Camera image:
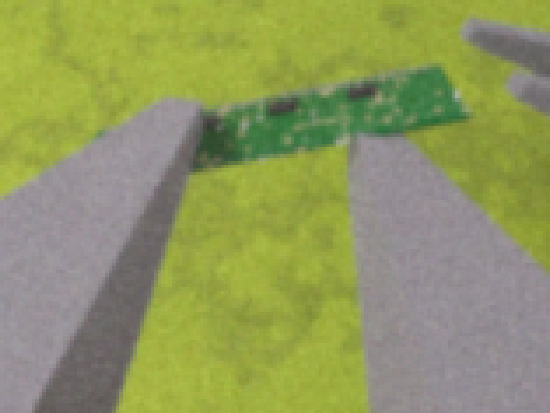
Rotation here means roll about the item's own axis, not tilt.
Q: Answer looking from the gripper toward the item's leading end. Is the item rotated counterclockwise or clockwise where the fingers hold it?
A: counterclockwise
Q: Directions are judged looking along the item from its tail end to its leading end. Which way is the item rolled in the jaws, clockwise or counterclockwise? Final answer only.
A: counterclockwise
